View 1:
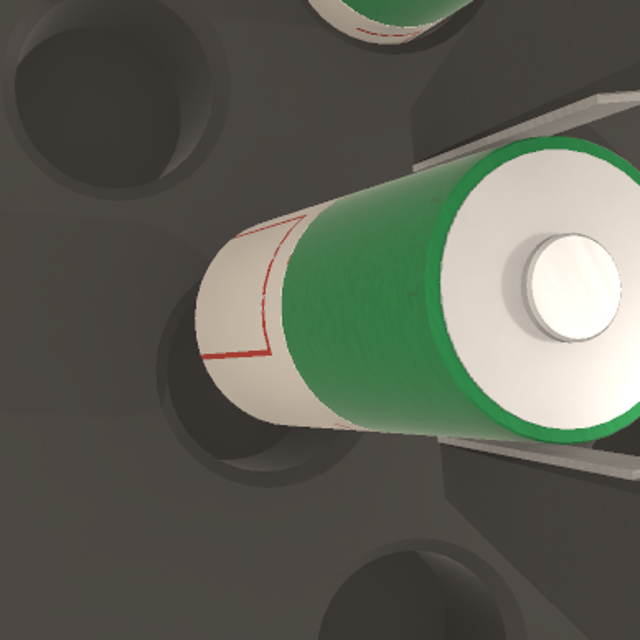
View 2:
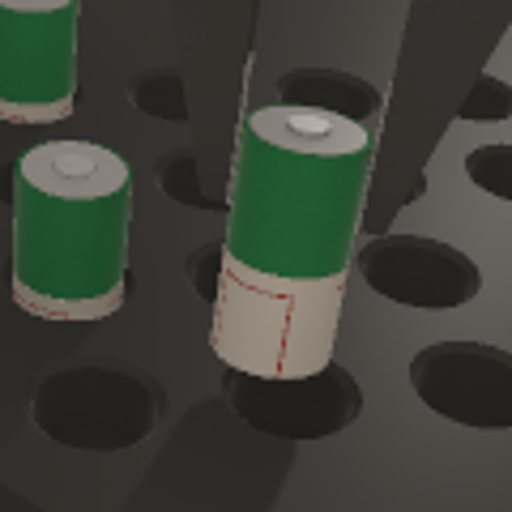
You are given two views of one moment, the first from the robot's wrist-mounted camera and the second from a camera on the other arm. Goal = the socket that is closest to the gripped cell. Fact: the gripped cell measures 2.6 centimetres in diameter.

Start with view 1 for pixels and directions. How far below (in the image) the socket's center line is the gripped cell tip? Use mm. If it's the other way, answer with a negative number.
-6
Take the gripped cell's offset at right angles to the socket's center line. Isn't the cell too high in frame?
Yes
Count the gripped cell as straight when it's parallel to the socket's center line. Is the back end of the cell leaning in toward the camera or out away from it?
away
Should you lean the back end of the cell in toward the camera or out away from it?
toward
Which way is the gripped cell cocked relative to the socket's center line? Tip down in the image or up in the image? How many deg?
Down, 1°
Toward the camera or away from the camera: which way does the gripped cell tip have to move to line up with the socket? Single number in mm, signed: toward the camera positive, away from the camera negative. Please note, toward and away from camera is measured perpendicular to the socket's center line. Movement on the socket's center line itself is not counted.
-1
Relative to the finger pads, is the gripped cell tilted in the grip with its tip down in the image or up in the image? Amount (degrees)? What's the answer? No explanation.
Down, 1°
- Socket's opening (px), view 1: (269, 371)
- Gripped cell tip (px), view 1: (290, 322)
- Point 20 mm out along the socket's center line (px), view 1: (323, 372)
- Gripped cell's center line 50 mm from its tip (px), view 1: (565, 288)
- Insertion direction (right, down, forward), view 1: [-0.10, 0.03, 0.99]
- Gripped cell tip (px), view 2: (270, 347)
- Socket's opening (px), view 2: (291, 391)
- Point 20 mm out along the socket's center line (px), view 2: (306, 319)
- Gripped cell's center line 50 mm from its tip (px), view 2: (308, 129)
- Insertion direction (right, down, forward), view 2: [-0.11, 0.73, 0.67]
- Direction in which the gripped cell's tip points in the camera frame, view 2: [-0.13, 0.81, 0.57]
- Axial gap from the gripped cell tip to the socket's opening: 11 mm
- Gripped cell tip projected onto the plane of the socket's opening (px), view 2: (263, 386)
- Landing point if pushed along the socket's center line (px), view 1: (263, 324)
